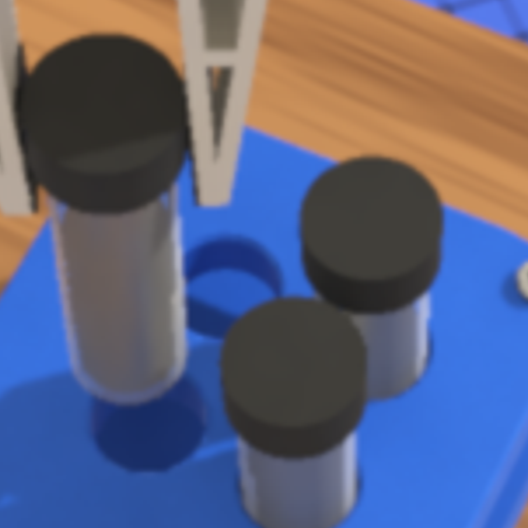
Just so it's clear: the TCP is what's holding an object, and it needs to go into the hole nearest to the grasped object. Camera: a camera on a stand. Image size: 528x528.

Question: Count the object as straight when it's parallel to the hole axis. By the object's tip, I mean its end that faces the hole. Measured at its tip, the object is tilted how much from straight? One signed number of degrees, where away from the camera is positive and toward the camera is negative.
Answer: +2°
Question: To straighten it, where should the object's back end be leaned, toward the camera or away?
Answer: It should be leaned away from the camera.
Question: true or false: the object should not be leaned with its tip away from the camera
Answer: true
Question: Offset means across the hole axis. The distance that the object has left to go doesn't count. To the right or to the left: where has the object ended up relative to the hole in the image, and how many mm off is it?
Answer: To the left, 1.1 mm
